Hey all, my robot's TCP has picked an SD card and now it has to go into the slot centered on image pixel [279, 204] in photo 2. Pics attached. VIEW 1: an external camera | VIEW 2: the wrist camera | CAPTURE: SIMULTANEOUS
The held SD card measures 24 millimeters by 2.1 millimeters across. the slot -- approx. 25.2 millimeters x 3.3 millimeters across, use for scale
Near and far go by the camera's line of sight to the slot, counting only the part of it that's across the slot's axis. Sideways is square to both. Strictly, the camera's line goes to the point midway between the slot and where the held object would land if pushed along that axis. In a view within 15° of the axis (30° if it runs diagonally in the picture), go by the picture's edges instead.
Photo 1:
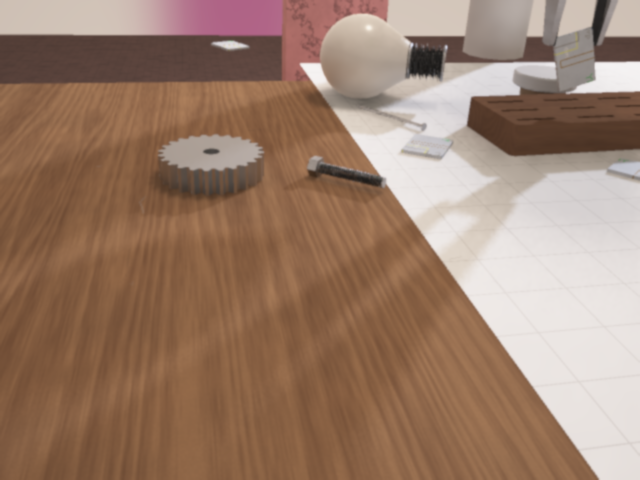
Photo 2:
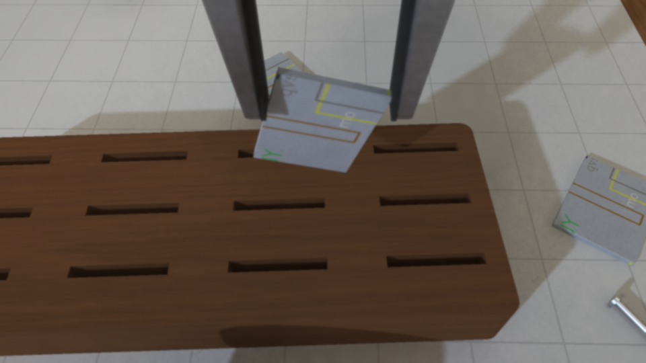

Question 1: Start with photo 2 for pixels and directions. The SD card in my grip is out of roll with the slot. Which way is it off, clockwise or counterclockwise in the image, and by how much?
Clockwise, by 3°.
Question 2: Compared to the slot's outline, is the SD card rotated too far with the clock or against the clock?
with
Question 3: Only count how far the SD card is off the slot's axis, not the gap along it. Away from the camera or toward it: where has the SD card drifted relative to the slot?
Away from it
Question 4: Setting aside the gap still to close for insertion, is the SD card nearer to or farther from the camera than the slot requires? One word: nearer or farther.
farther
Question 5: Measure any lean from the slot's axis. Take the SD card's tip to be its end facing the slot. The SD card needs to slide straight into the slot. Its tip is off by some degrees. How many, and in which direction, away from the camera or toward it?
9 degrees, away from the camera.
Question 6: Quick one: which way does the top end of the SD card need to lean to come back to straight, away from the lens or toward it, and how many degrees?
Away from the lens, 9°
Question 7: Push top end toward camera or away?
away
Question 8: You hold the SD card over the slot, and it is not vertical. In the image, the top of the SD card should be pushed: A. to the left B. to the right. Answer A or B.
A
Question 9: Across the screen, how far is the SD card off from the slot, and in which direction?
6.9 mm to the right
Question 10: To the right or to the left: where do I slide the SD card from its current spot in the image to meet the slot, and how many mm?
To the left, 6.9 mm
